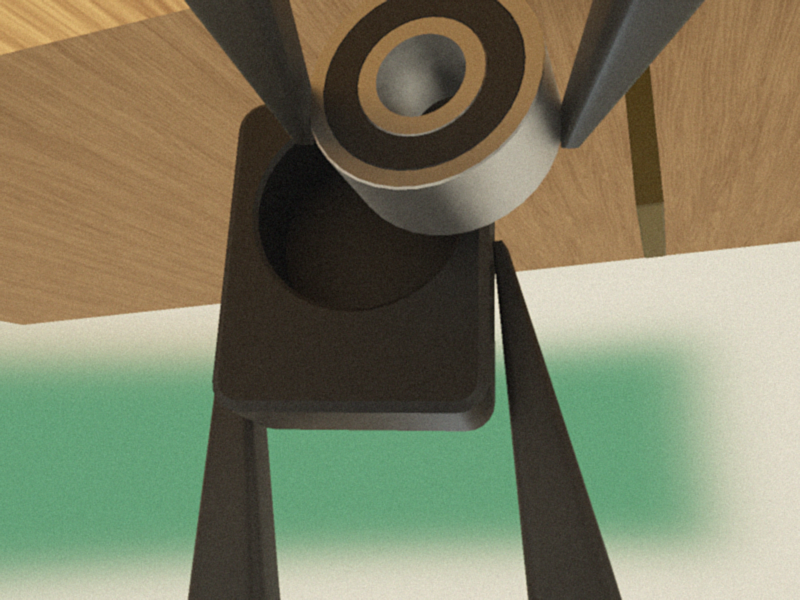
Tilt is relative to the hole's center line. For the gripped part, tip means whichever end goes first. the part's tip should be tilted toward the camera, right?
no
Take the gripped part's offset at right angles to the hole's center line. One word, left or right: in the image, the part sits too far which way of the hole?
right
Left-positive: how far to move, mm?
20.5 mm
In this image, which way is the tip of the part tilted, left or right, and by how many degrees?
Right, 9 degrees
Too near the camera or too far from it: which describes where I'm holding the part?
Too far from it.
